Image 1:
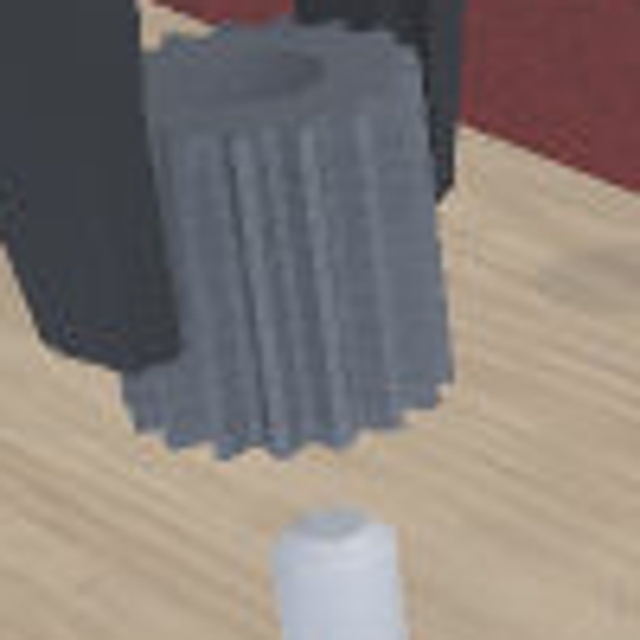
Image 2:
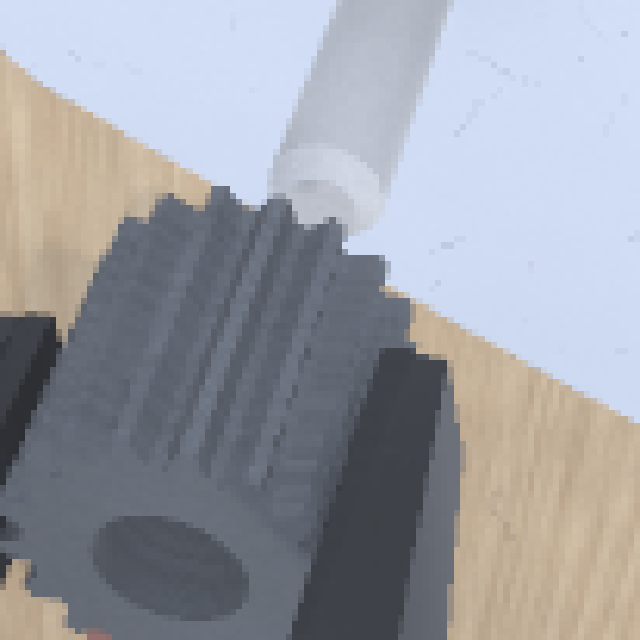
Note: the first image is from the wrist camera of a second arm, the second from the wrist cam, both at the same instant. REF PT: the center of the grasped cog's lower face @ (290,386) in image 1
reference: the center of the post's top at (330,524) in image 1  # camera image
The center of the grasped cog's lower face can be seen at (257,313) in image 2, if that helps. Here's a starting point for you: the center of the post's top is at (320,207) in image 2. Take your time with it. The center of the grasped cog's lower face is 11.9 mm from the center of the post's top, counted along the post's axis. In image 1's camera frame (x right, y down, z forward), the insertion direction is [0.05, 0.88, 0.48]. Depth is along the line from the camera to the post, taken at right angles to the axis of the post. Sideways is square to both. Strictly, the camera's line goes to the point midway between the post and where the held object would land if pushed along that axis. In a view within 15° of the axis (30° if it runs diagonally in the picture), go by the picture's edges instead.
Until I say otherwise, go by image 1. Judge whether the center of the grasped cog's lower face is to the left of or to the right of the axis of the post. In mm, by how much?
1.6 mm left

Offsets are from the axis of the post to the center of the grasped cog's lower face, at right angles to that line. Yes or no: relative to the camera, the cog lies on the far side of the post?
No

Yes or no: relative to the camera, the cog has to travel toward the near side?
No
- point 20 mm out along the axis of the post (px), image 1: (297,274)
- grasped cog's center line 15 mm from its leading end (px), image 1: (264,191)
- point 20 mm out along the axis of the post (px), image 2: (254,401)
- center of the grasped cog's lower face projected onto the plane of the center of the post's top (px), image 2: (297,202)
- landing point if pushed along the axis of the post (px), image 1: (309,533)
